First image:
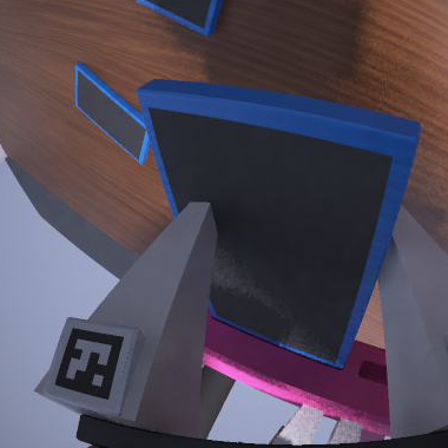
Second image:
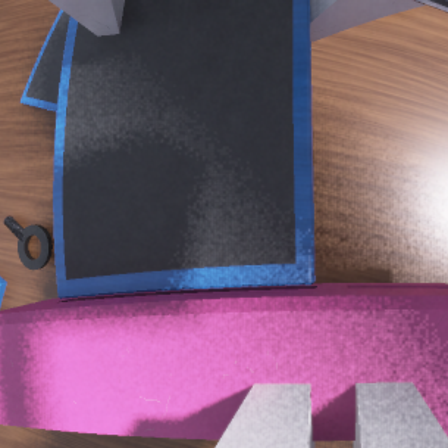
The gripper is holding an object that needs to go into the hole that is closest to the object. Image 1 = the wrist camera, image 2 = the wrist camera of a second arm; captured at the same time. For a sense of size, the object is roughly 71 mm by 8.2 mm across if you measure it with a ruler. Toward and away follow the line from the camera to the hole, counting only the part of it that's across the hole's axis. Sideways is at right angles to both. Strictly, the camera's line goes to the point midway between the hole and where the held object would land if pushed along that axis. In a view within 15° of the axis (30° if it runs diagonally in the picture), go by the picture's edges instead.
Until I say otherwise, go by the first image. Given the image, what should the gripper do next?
It's lined up and straight, so push it straight in.
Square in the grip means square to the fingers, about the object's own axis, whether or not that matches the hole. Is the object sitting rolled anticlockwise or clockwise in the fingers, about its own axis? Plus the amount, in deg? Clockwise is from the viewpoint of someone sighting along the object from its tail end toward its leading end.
23° clockwise
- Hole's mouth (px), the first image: [276, 337]
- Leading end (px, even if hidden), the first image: [276, 336]
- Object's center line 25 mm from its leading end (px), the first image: [274, 313]
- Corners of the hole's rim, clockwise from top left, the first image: [219, 303], [349, 354], [342, 371], [210, 317]
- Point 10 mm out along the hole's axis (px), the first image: [275, 328]
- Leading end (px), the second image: [175, 289]
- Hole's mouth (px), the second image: [174, 292]
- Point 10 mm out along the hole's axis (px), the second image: [172, 253]
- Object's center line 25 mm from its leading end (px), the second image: [171, 191]
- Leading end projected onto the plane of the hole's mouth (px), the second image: [175, 292]
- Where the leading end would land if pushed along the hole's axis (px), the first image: [277, 337]
